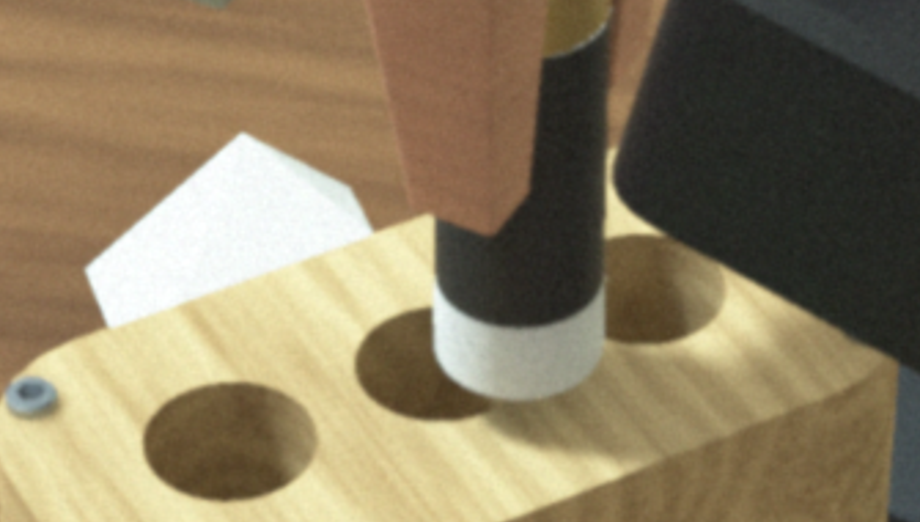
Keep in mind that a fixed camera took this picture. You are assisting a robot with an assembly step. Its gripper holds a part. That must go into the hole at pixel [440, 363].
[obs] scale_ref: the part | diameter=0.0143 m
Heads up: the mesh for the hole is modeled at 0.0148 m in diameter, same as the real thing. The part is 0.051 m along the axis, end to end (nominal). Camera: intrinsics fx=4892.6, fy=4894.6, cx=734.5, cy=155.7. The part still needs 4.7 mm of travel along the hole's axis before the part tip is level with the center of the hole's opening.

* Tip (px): (519, 345)
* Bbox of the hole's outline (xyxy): [354, 306, 525, 421]
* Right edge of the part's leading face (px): (603, 345)
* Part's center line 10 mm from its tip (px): (519, 256)
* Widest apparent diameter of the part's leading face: 168 px
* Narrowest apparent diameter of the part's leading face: 112 px
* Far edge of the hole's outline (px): (440, 306)
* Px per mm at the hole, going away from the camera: 7.9
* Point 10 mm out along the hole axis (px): (439, 275)
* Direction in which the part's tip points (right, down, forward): [-0.03, 0.77, 0.64]
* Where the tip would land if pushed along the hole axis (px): (518, 386)
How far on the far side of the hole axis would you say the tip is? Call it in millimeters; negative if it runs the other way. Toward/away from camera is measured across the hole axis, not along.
-2.9
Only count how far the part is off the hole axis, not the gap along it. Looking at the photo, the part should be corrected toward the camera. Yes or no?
No
